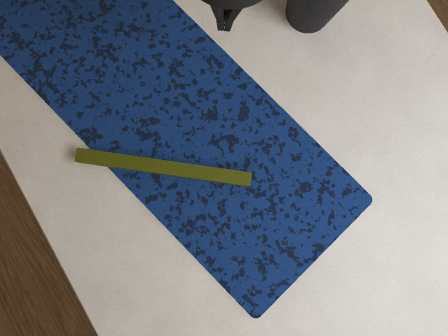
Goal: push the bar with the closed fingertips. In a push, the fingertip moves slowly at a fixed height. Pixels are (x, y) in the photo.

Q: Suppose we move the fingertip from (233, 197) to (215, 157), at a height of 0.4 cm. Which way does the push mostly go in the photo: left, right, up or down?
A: up

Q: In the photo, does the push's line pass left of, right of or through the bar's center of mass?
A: Right of it

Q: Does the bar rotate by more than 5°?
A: Yes
